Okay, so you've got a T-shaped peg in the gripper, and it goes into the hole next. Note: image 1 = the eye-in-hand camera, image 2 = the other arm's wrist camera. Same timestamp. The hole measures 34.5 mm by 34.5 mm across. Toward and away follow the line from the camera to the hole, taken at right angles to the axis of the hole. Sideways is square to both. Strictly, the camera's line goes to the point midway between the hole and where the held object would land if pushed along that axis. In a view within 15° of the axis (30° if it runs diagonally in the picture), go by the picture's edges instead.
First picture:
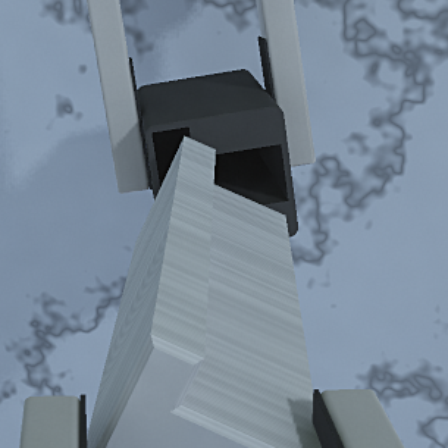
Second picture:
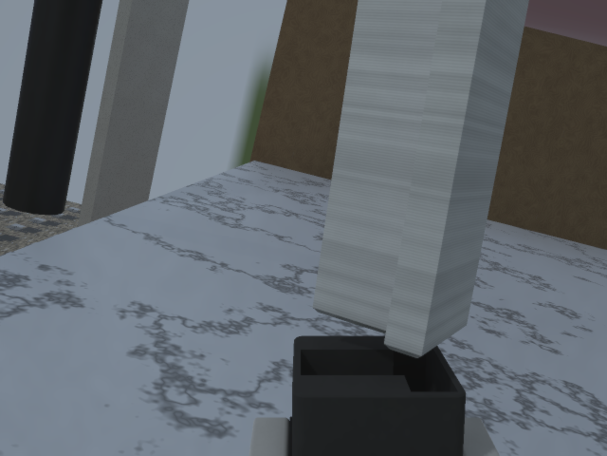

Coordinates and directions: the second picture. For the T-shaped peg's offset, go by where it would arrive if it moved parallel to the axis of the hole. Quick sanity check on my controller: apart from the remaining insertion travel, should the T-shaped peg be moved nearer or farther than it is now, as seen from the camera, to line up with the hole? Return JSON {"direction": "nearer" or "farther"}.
{"direction": "nearer"}
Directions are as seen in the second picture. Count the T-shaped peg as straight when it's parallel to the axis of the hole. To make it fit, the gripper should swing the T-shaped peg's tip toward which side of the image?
Right
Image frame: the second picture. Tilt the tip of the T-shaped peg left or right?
Right
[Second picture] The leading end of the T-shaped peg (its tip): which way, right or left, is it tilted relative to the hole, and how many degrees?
Left, 8°
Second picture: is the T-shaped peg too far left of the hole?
no
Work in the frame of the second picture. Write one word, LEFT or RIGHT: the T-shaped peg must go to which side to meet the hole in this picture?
LEFT
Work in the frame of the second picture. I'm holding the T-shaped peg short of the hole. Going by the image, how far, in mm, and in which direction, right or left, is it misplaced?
3 mm, right
